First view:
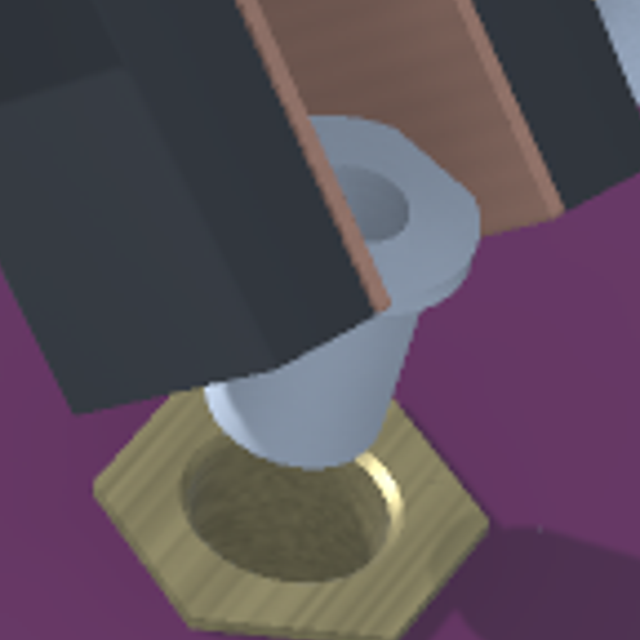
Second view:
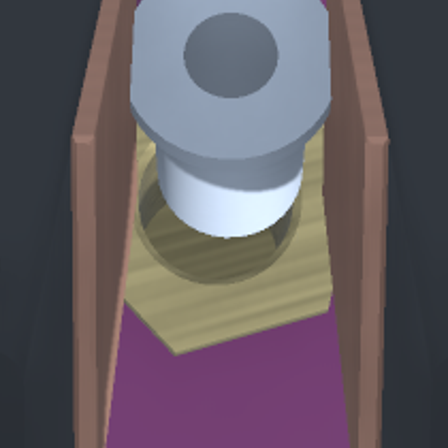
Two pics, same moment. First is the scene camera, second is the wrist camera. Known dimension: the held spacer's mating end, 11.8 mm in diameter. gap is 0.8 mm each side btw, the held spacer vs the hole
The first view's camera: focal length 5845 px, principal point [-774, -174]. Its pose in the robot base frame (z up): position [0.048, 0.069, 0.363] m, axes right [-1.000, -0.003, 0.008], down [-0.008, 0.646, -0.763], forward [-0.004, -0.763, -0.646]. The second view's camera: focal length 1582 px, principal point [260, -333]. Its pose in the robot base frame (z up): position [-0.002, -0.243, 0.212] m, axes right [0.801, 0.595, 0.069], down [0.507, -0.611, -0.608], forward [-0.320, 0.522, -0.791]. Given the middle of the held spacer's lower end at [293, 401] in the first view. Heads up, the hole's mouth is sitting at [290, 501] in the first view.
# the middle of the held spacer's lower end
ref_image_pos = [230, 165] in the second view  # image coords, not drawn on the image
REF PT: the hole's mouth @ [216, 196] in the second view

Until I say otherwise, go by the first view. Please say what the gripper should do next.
Tilt the held spacer's tail end 5 degrees to the left, pivoting on its tip. Move the held spacer 1 mm to the right. Then slide it straight in.
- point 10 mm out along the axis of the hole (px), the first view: [310, 397]
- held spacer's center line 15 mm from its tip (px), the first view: [343, 243]
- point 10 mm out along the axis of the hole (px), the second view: [222, 154]
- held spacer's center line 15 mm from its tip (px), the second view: [230, 78]
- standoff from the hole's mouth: 9 mm
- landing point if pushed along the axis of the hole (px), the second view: [224, 205]
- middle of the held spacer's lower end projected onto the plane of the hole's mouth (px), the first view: [275, 499]
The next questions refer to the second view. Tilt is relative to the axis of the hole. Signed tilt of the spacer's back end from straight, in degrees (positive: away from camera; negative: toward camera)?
+4°
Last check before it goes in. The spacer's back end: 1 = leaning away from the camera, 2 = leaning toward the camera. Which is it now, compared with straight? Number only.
1
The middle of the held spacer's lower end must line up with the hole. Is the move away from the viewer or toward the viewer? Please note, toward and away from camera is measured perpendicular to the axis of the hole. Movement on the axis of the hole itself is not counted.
away
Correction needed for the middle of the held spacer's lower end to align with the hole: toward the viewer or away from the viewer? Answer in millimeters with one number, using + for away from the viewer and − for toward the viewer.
1
